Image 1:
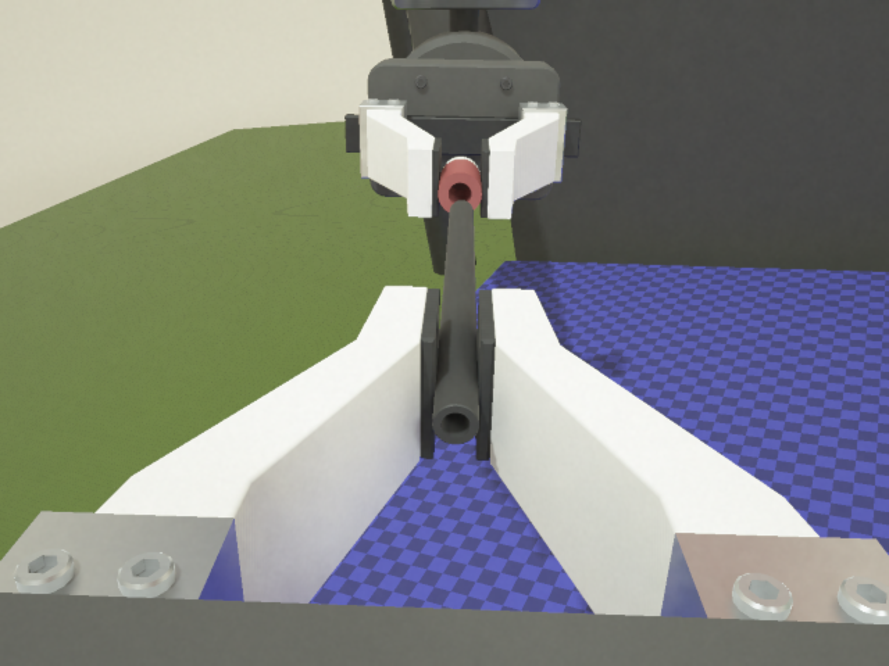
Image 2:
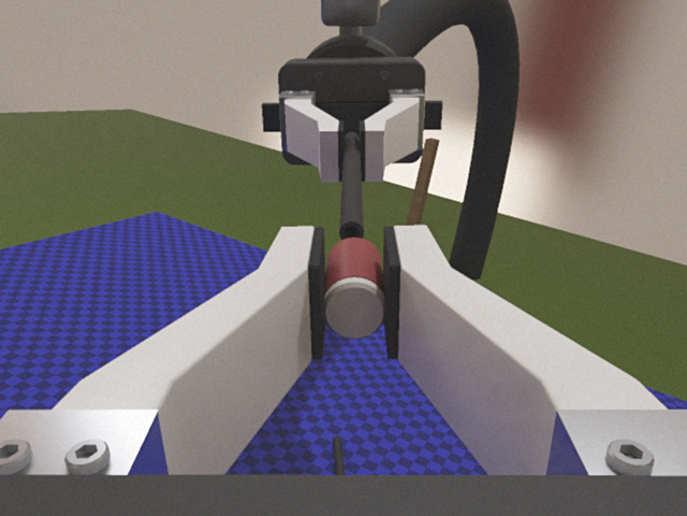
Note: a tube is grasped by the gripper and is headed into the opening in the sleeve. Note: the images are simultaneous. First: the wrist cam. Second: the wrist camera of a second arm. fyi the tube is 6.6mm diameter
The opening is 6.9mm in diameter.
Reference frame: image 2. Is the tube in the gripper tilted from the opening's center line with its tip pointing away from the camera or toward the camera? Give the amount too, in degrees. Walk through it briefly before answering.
Tip at (351, 233)
50 mm back along its center line: (351, 179)
If it were straight, that would be at (351, 179)
The difference has a component of 0.0 px away from the camera
At about 2.83 px/mm, that's 0.0 / 2.83 = 0.0 mm
Its back end leans asin(0.0 / 50) = 0° that way
=> 0°
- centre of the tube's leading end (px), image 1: (461, 212)
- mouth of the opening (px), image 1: (459, 194)
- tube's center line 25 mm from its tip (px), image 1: (460, 238)
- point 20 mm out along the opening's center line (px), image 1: (459, 211)
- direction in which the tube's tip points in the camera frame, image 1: [0.03, -0.41, 0.91]
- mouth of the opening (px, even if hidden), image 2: (354, 263)
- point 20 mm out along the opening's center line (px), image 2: (353, 232)
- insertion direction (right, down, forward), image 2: [-0.02, 0.41, -0.91]
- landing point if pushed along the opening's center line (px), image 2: (351, 263)
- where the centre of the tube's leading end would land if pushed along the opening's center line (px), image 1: (462, 194)
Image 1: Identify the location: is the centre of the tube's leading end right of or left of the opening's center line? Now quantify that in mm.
right, 0.6 mm
